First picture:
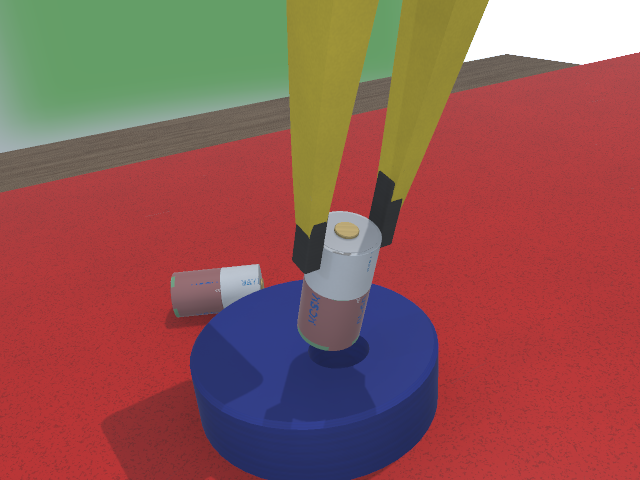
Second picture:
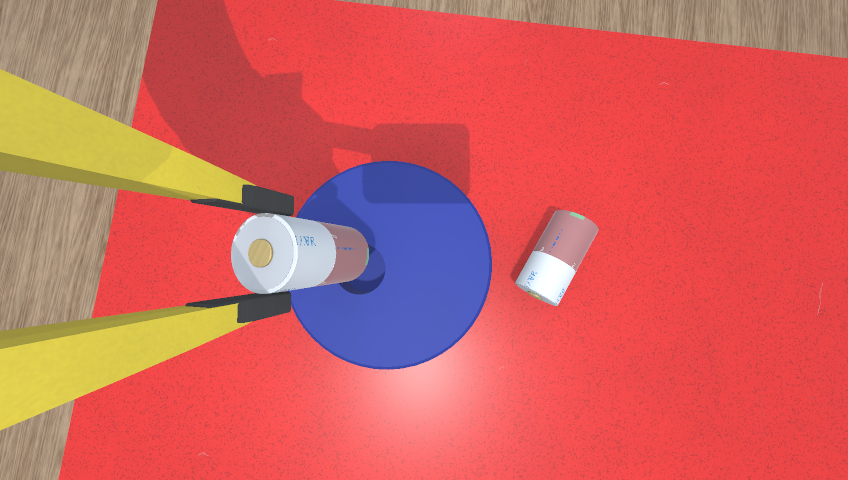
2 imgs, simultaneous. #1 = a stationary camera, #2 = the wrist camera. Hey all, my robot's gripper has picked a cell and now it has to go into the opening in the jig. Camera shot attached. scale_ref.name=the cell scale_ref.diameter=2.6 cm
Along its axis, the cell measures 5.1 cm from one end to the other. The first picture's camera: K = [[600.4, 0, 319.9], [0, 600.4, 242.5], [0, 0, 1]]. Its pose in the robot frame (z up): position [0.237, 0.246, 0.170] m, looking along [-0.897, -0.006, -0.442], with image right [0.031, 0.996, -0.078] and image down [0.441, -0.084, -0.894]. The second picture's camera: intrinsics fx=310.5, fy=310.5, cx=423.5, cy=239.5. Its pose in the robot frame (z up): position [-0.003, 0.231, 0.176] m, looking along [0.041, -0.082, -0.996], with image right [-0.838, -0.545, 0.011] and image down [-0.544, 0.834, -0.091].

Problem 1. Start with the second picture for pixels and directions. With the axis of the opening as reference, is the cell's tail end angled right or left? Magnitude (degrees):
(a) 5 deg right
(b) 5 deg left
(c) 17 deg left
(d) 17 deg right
c
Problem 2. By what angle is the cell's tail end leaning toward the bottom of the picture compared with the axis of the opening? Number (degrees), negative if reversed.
2
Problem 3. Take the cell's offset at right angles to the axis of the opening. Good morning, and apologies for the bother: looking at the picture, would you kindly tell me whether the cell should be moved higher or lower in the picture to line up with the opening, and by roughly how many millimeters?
Lower, by 7.0 mm
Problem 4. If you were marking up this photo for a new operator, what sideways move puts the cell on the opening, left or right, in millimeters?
Right, 4.2 mm
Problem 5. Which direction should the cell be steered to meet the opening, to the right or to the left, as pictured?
It should be steered to the right.
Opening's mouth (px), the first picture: [338, 349]
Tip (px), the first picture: [328, 327]
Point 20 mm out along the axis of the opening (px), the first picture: [335, 310]
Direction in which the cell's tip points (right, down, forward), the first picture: [-0.12, 0.77, 0.62]
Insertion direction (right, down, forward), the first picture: [0.08, 0.89, 0.44]
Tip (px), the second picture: [344, 254]
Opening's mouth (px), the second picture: [359, 268]
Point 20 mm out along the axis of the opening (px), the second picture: [351, 268]
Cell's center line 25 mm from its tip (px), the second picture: [311, 253]
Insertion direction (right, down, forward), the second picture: [-0.01, 0.09, 1.00]
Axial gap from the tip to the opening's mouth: 16.7 mm
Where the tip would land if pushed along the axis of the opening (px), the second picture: [352, 255]
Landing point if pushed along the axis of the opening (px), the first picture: [331, 360]
